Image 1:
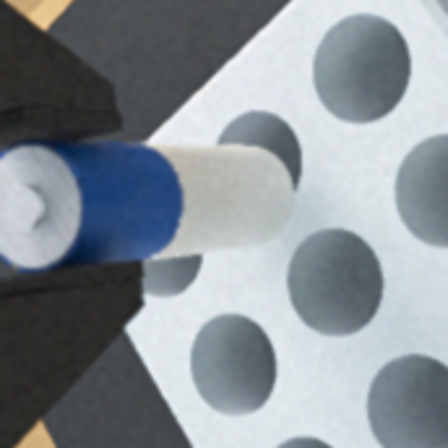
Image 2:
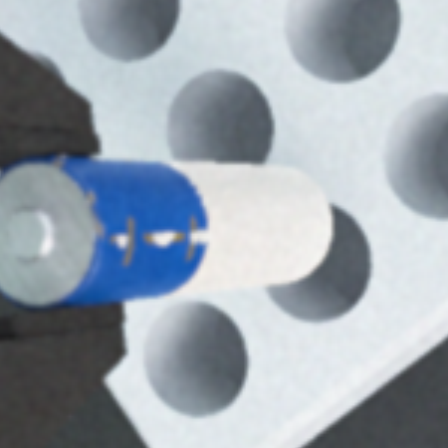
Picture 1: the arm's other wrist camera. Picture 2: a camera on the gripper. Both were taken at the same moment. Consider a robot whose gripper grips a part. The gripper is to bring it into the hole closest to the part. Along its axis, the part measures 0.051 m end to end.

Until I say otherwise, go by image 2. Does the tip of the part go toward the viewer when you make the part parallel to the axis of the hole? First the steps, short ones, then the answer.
If it were straight, the part would be seen about 23° from end-on
It's seen about 27° from end-on
Its rear end leans 27 - 23 = 4° away from the viewer, so its tip points toward the viewer
So: No
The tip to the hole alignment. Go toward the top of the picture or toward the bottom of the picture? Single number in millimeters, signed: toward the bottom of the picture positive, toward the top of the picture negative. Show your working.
Tip at (280, 224), hole at (314, 262)
Gap along the axis ≈ 5.5 mm
Pushed straight in, it lands at (297, 222)
Its miss has a component of 41.2 px toward the top of the picture
Scale that way ≈ 7.91 px/mm
Offset = 41.2 / 7.91 = 5.2 mm
So: +5.2
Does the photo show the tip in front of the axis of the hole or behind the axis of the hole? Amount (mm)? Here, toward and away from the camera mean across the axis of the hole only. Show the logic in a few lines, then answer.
Image 2: tip at (280, 224), hole at (314, 262)
Image 1: tip at (250, 196), hole at (256, 162)
Let g be the gap along the axis, d the offset away from image 2's camera, and s the offset downward in image 2
s ≈ -5.2 mm
In image 2 it looks 3.4 mm out along the axis: 0.37 g + 0.93 d + 0.04 s = 3.4
In image 1 it looks 0.7 mm out along the axis: 0.52 g - 0.84 d + 0.15 s = 0.7
Solving: g = 5.5 mm, d = 1.7 mm
So: 1.7 mm behind
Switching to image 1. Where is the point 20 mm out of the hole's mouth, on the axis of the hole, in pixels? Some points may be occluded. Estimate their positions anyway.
(179, 159)
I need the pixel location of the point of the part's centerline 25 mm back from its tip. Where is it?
(156, 201)
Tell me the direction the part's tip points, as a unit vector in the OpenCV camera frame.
[0.46, -0.03, 0.89]
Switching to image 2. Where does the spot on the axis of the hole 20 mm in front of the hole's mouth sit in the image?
(248, 273)
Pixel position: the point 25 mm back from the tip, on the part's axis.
(175, 228)
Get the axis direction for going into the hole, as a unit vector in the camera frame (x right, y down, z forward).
[0.40, -0.05, 0.92]
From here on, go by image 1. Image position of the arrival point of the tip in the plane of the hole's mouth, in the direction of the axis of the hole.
(269, 196)
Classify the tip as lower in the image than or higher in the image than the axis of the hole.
Lower
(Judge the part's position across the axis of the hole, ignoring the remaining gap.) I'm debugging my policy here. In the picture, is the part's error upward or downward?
Downward
